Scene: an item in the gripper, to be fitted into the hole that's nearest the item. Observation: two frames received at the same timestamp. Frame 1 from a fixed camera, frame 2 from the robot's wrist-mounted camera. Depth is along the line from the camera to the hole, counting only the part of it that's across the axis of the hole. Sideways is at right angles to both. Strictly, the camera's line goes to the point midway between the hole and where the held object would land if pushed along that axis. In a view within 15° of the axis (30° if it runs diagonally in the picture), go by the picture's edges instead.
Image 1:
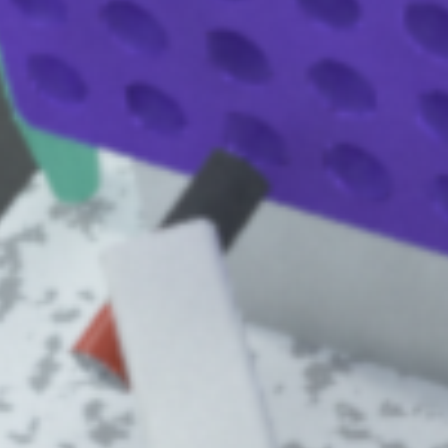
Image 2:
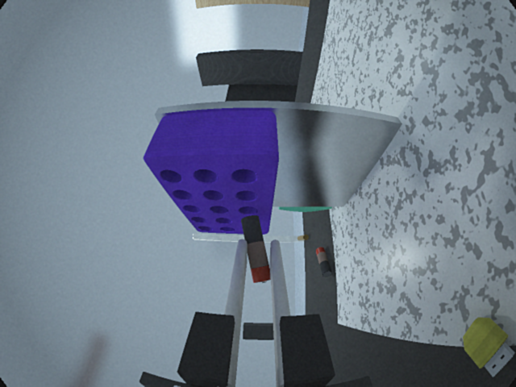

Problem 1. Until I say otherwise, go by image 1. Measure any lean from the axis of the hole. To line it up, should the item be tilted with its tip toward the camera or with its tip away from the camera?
Tilt it 15° with its tip away from the camera.

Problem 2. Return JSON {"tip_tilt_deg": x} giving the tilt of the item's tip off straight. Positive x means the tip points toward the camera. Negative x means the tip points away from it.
{"tip_tilt_deg": 15}
